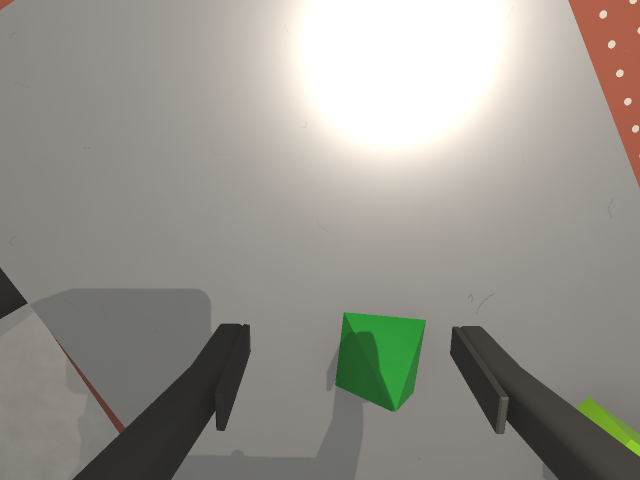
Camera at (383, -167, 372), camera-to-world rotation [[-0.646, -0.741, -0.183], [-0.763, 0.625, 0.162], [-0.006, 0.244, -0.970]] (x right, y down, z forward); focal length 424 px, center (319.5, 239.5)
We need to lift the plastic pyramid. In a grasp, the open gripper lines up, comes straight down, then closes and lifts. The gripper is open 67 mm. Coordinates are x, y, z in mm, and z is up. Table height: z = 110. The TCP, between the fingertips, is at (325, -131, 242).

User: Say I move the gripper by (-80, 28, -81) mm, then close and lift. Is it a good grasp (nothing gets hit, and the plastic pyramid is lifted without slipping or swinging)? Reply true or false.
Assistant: true

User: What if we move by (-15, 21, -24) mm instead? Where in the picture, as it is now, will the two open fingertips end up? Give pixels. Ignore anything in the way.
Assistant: (247, 367) and (412, 368)

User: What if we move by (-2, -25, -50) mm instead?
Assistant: (314, 253) and (466, 254)

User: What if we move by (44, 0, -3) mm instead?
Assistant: (159, 237) and (367, 239)

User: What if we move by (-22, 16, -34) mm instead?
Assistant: (271, 359) and (427, 360)
